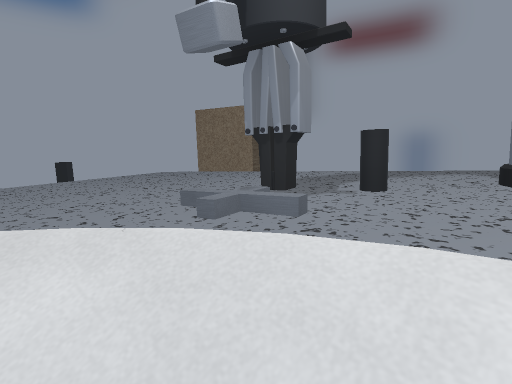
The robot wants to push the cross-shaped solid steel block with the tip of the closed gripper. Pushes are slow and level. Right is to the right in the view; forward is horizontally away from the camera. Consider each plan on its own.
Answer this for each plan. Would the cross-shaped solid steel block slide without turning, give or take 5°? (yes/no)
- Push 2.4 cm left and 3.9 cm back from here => yes
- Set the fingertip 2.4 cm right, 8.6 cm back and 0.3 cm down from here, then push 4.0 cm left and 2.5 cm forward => yes
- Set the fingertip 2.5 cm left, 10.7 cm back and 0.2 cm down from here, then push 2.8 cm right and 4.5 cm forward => no
